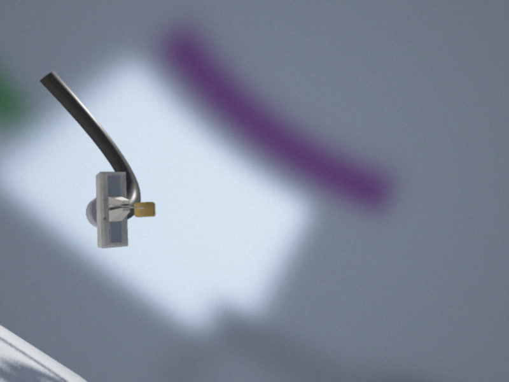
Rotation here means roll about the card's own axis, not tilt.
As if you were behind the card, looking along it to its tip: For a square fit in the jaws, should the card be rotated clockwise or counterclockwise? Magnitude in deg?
Clockwise, 10°
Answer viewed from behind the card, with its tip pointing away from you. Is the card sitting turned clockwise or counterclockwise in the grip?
Counterclockwise
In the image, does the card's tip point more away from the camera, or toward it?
Toward
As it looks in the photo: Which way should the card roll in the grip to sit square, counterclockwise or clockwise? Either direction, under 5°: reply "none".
Counterclockwise
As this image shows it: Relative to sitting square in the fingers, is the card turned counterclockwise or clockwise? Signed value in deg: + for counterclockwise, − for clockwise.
-10
